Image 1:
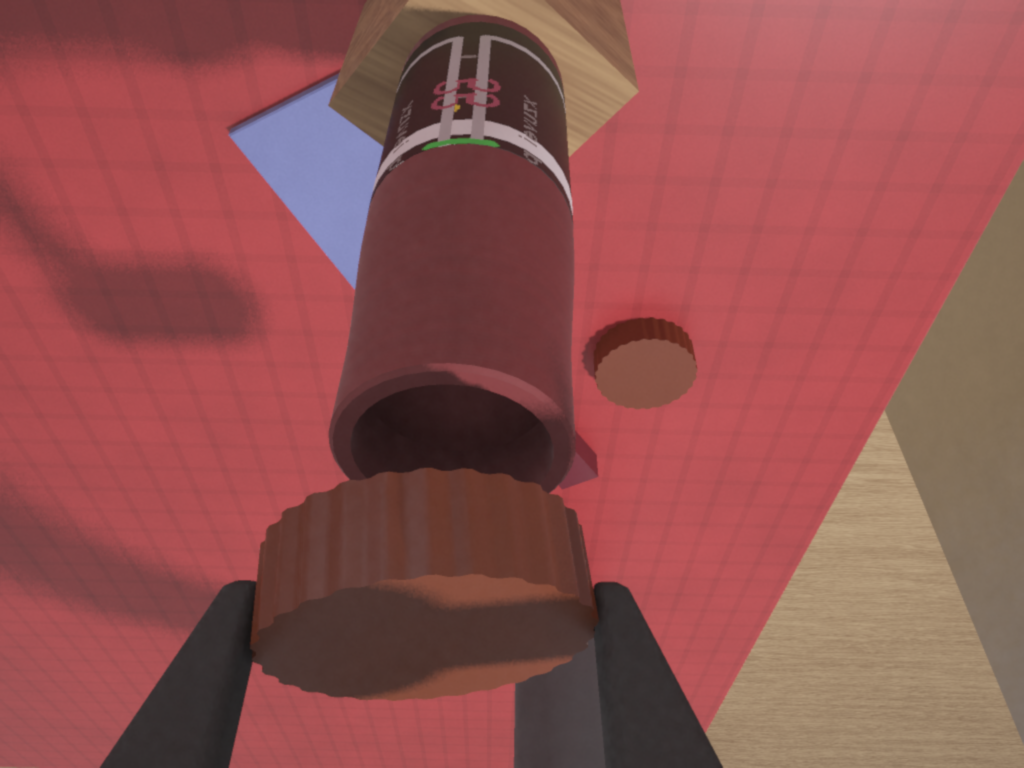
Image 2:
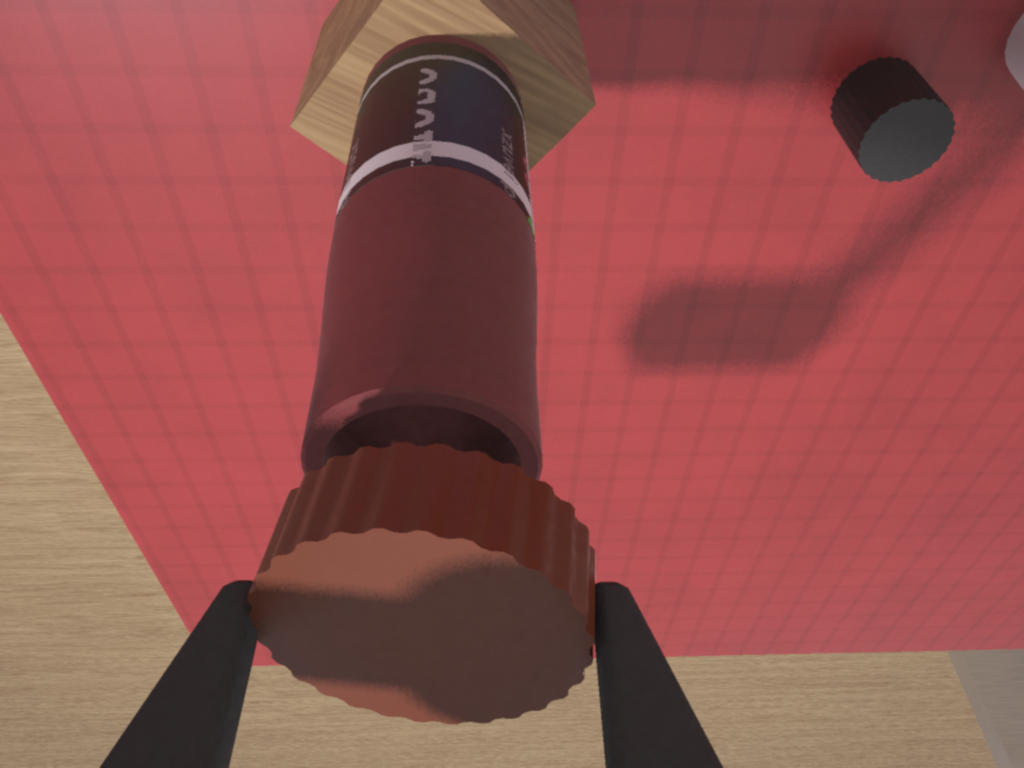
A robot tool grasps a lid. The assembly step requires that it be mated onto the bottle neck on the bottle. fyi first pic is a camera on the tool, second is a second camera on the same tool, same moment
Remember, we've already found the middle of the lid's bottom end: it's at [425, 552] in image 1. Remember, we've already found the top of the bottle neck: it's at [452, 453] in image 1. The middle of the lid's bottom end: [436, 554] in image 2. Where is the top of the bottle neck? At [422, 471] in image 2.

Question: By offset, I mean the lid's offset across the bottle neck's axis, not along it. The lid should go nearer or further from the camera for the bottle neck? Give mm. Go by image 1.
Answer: Nearer, 1.9 mm.
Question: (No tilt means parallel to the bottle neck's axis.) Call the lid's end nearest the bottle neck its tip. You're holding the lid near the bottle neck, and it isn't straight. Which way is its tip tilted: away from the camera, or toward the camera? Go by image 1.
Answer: toward
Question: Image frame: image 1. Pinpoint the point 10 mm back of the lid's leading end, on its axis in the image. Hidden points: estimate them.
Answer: [428, 629]
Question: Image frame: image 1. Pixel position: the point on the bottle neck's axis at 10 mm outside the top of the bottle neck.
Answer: [447, 514]
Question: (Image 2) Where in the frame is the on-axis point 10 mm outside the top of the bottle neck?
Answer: [419, 531]
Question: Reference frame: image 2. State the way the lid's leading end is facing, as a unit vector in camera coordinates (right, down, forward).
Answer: [0.09, -0.65, 0.76]
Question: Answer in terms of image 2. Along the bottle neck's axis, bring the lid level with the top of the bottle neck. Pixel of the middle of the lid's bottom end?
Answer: [440, 463]
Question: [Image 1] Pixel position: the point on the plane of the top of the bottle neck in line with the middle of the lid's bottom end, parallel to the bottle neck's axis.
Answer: [434, 460]
